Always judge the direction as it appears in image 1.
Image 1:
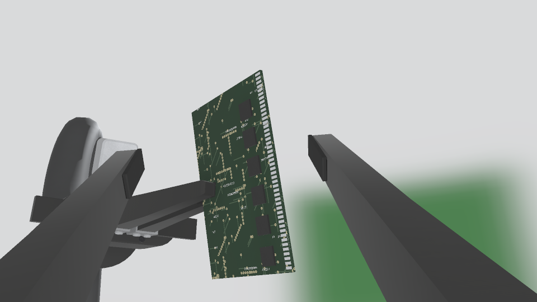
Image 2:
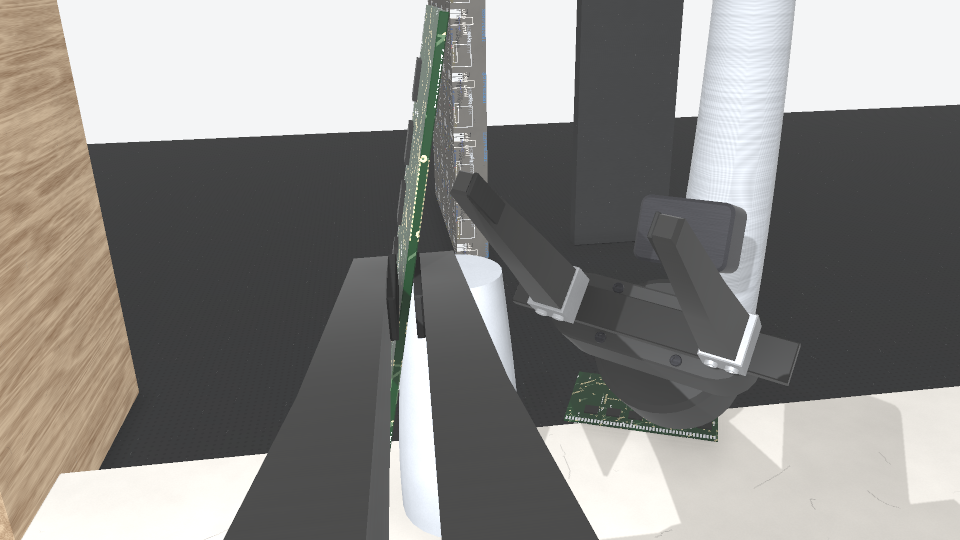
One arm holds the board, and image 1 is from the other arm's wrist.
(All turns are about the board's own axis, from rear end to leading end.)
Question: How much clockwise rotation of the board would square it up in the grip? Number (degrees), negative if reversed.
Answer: 12
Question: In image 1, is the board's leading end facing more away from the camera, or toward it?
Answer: Toward
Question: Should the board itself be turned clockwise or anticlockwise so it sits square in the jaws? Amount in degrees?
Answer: Clockwise, 12°
